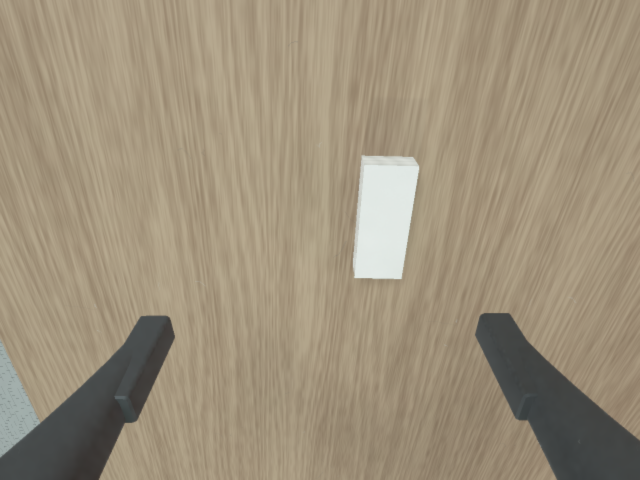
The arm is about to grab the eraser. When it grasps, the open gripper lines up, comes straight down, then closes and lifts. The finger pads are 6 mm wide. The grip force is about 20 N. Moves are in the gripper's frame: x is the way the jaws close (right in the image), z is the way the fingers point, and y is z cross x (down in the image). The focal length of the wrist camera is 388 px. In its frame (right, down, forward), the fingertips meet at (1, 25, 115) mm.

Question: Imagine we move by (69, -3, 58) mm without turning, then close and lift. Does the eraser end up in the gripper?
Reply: No.

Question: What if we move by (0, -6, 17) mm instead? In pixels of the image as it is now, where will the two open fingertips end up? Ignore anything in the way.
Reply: (186, 277) and (462, 274)

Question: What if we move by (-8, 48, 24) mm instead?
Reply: (196, 373) and (414, 371)

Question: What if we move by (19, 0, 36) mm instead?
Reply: (256, 261) and (495, 259)

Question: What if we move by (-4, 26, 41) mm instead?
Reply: (207, 305) and (420, 303)
